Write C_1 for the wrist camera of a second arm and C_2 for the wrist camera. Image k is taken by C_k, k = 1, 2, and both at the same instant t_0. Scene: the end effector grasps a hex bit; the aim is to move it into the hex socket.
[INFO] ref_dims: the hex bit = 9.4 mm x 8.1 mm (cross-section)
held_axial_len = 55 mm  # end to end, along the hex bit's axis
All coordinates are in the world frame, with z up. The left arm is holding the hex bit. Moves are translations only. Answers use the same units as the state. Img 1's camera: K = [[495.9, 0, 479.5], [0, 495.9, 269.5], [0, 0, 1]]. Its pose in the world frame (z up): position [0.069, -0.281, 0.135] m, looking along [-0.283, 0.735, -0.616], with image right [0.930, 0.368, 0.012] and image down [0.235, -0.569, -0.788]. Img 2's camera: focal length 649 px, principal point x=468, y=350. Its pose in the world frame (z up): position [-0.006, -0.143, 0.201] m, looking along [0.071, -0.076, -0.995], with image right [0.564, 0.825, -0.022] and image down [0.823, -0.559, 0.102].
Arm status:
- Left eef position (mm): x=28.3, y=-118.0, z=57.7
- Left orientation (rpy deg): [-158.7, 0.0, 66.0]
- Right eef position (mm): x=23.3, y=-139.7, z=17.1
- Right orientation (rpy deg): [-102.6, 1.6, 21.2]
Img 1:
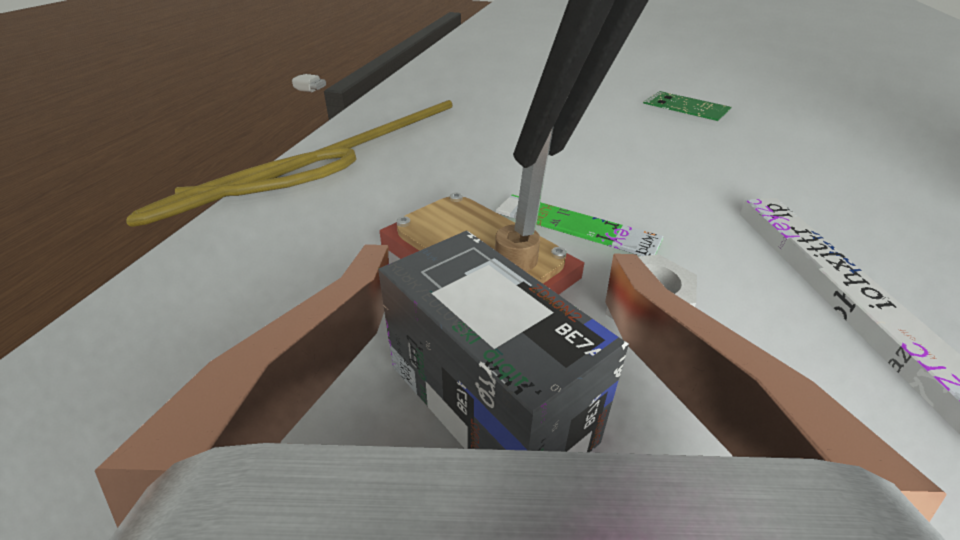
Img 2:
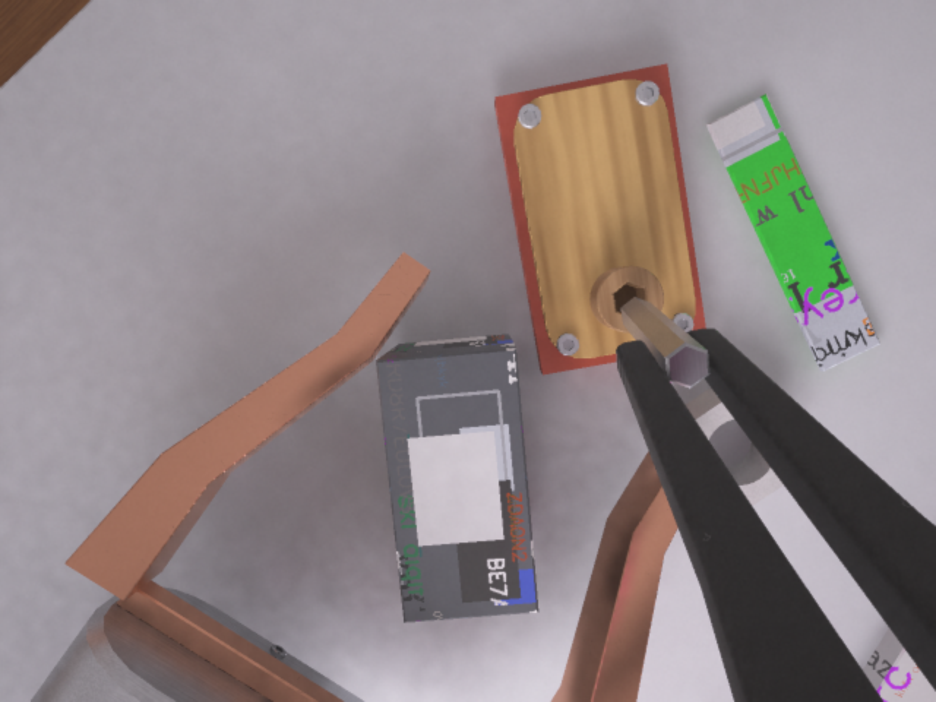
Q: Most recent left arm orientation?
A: [-158.7, 0.0, 66.0]
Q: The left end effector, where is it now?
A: x=28.3, y=-118.0, z=57.7
